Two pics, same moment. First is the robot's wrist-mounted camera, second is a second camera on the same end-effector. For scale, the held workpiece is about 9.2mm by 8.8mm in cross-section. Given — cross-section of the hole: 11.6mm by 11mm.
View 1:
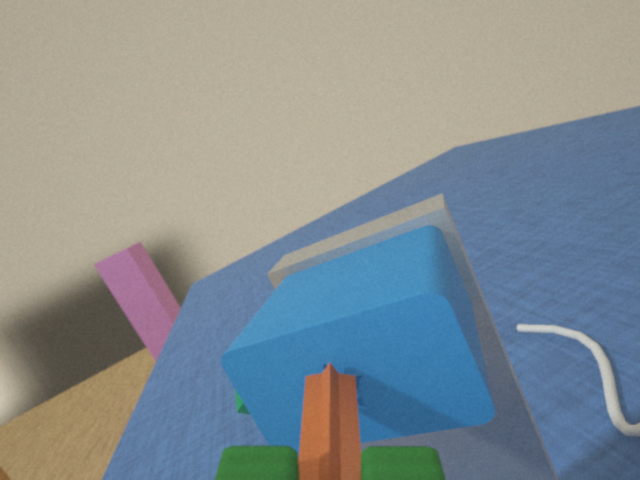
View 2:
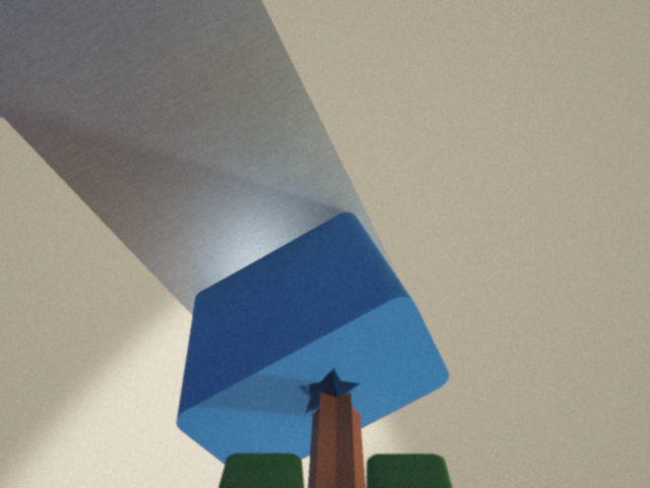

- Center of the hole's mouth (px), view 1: [338, 390]
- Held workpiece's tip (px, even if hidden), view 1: [330, 380]
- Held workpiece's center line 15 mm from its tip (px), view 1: [330, 453]
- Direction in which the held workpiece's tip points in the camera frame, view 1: [0.03, -0.41, 0.91]
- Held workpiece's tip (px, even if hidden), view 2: [336, 406]
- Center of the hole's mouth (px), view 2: [328, 392]
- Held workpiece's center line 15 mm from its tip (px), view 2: [336, 483]
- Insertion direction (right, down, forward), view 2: [-0.20, -0.47, 0.86]
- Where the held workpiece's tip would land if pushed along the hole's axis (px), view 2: [335, 402]
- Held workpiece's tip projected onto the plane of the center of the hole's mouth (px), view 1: [331, 376]
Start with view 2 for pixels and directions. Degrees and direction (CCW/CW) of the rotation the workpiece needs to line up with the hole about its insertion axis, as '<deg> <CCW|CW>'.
25 CCW
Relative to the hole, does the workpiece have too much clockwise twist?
Yes.
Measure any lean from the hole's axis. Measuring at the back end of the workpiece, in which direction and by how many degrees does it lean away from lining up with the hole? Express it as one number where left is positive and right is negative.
+12°
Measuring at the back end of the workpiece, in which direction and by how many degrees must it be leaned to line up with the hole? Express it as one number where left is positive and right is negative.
-12°
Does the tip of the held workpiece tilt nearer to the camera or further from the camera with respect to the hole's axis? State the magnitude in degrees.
Further, 7°
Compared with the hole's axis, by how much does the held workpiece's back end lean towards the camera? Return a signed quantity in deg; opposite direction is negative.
7
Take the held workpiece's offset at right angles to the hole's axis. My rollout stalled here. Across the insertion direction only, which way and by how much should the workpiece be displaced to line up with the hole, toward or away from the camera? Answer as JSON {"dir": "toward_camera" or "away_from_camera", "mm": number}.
{"dir": "toward_camera", "mm": 3.2}
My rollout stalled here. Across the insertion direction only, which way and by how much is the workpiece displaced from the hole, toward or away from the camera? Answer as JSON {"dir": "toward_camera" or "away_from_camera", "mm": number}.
{"dir": "away_from_camera", "mm": 3.2}
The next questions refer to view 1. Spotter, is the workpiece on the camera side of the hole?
Yes
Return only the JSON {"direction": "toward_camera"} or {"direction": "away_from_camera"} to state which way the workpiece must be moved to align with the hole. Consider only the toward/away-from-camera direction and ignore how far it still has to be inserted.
{"direction": "away_from_camera"}
